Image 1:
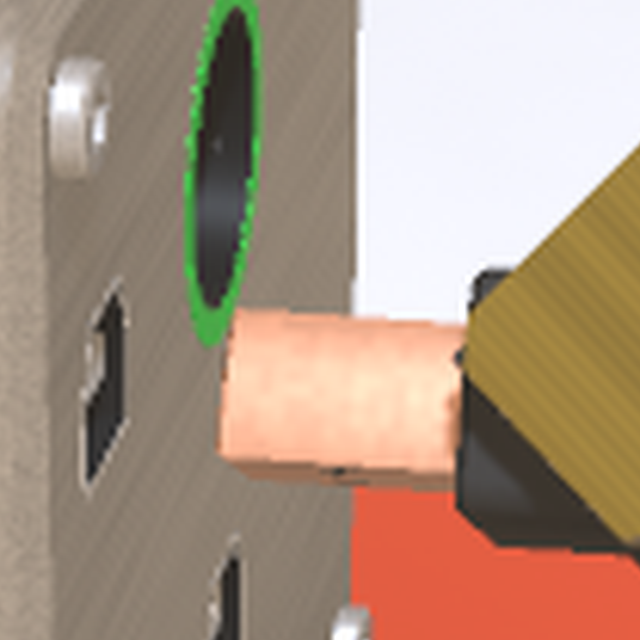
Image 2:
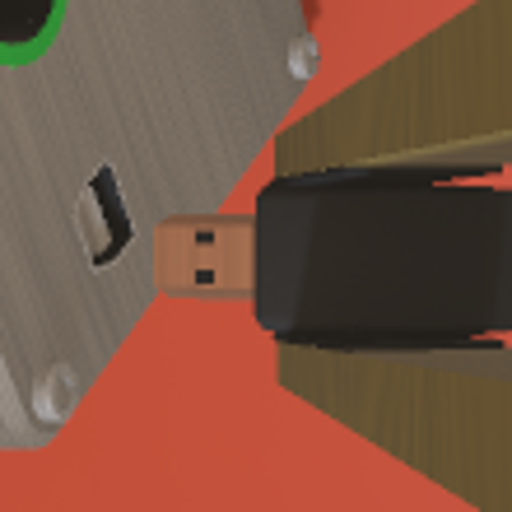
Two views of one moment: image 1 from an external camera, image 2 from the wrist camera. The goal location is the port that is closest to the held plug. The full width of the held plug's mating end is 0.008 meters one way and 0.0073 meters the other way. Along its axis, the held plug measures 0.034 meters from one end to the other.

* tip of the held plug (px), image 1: [237, 393]
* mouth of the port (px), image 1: [105, 380]
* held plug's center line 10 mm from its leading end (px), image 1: [440, 406]
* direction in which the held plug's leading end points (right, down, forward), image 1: [-0.99, -0.08, 0.12]
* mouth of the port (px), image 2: [103, 219]
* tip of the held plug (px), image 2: [172, 256]
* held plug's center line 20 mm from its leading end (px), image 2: [361, 258]
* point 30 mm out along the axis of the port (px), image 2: [389, 211]
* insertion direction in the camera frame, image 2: [-0.91, 0.03, 0.42]
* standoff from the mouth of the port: 7.3 mm
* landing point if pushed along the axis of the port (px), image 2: [106, 257]
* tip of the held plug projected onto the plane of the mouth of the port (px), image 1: [89, 378]

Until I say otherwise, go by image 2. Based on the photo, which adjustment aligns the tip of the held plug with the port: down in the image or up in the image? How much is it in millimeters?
3.7 mm up

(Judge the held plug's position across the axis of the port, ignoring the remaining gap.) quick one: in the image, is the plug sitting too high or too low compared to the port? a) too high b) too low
b

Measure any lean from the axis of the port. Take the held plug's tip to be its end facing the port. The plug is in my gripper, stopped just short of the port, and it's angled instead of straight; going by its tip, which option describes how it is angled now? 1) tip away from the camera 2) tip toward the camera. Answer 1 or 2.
1

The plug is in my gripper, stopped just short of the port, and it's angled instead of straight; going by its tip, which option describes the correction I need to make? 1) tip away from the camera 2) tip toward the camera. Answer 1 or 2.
2

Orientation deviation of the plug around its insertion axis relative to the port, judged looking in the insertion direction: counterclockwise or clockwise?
clockwise

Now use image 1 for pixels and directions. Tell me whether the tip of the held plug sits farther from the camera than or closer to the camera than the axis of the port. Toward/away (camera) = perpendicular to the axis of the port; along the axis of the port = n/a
closer

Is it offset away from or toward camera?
Toward
